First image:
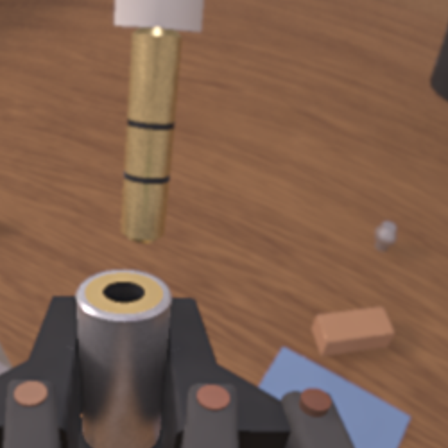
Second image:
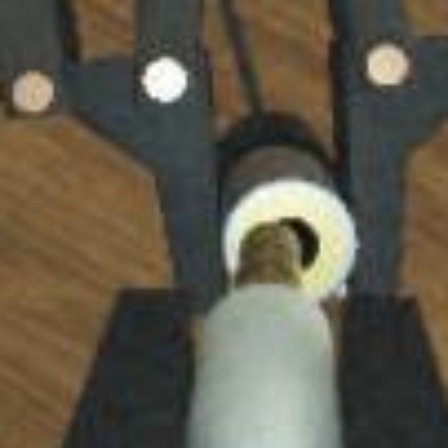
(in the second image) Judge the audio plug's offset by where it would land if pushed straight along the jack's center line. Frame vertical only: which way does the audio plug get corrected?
Toward the bottom
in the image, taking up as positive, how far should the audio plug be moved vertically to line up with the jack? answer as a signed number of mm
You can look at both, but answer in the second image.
-1.9 mm
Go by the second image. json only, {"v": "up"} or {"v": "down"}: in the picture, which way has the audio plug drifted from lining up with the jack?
{"v": "up"}
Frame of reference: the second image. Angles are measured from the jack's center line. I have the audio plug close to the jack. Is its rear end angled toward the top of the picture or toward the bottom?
Bottom
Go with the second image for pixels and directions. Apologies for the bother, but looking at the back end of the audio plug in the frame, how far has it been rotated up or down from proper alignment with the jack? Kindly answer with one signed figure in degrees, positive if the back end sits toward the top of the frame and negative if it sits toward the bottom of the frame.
-4°
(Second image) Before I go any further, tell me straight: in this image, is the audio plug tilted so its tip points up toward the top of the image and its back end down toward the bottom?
Yes
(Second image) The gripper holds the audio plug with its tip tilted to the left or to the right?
The tip is tilted to the right.
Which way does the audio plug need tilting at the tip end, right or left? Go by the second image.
Left
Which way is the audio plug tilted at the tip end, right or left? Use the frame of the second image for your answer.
Right
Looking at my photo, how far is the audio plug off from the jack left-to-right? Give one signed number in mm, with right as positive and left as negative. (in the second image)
-2.7 mm
